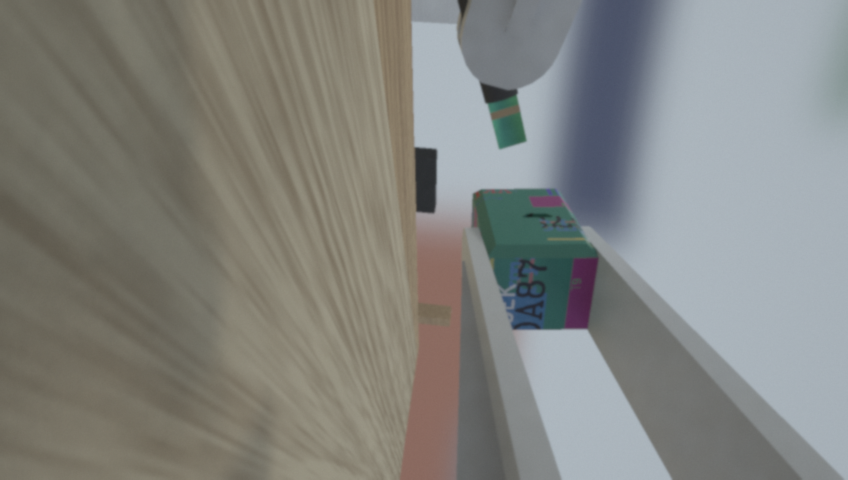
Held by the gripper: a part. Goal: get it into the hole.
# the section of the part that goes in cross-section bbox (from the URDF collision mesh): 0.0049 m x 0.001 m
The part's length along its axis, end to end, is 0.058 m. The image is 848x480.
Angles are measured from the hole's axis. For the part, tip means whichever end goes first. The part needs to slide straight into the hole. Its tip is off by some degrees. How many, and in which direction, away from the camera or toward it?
11.4 degrees, away from the camera.
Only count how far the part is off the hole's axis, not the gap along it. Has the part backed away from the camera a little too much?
No
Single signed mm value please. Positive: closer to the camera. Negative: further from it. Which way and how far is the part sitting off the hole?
1.2
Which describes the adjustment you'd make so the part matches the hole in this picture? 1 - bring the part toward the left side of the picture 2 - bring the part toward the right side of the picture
2
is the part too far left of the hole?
yes
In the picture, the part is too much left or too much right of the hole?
Too much left
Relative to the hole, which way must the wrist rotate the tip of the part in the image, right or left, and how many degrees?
Left, 14.9 degrees
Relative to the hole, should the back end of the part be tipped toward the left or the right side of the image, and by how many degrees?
Toward the right side, 14.9 degrees
